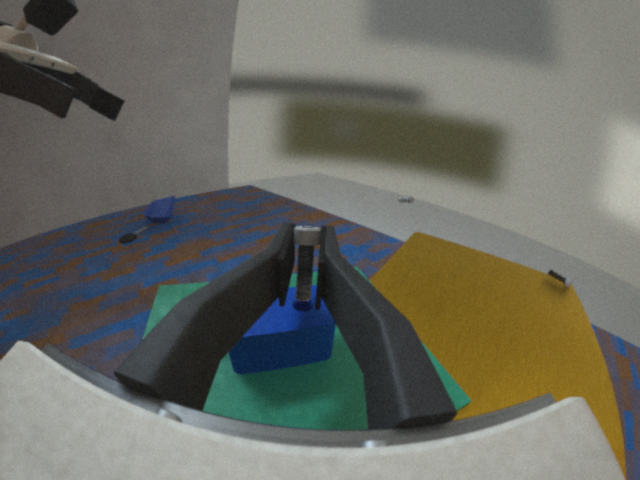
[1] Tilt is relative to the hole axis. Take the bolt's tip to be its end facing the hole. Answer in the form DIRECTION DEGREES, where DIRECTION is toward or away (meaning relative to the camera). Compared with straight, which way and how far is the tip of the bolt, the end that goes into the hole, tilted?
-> toward 16

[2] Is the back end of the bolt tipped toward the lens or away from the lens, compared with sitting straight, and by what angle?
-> Away from the lens, 16°

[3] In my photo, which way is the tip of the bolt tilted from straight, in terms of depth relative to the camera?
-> Toward the camera
